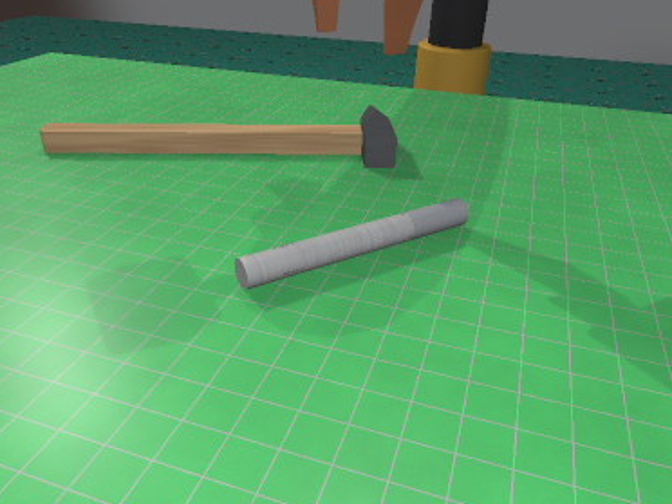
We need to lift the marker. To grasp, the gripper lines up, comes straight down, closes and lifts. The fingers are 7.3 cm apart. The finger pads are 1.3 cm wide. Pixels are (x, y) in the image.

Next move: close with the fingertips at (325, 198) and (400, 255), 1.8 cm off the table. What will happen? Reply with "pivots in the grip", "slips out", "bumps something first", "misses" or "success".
misses
